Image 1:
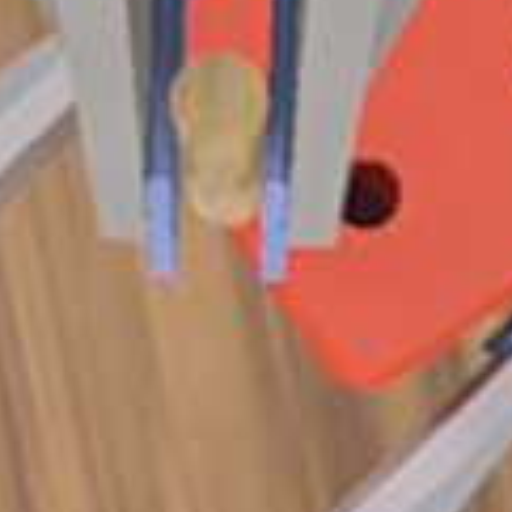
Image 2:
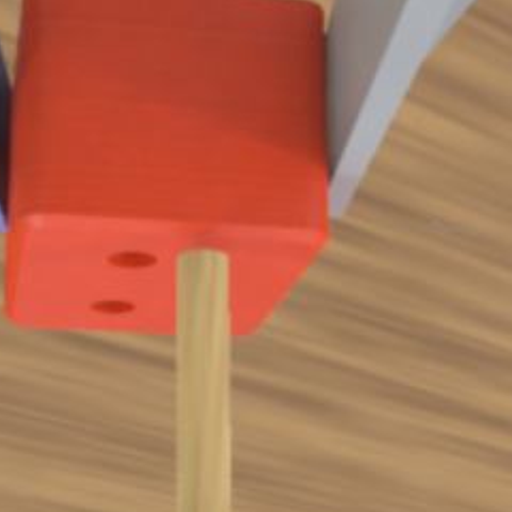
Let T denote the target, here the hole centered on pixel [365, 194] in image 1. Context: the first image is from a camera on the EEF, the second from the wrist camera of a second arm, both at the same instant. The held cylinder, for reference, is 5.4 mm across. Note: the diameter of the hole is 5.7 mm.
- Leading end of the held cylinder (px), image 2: (202, 258)
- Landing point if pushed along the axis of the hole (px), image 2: (202, 236)

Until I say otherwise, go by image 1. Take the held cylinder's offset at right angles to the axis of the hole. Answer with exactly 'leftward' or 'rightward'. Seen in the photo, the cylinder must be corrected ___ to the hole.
rightward

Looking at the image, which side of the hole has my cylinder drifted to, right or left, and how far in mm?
Left, 10.8 mm
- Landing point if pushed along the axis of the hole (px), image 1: (227, 193)
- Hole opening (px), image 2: (132, 260)
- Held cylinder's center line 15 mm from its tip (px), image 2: (203, 397)
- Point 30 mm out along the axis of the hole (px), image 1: (384, 162)
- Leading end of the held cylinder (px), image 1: (227, 191)
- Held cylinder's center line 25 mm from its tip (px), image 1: (224, 161)

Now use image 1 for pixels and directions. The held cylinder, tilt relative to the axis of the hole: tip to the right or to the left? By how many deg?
0°

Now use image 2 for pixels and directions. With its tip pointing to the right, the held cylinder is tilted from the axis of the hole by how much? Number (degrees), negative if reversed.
0
